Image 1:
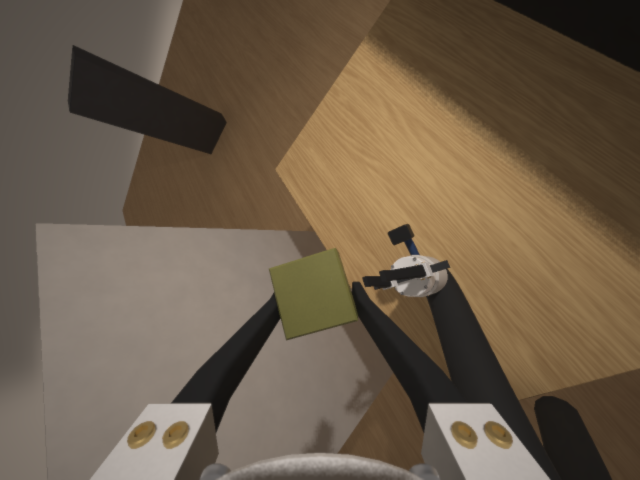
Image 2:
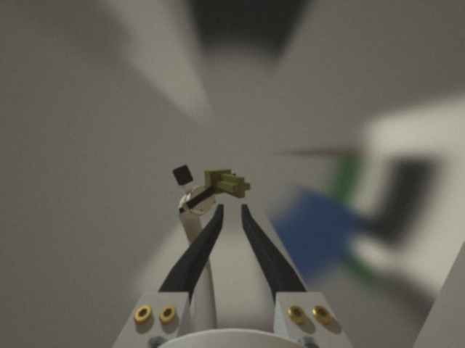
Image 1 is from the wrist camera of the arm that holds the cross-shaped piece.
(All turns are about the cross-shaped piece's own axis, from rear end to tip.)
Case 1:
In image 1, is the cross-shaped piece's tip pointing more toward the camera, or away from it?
Away
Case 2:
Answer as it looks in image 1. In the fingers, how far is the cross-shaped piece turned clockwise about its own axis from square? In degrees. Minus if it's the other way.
-16
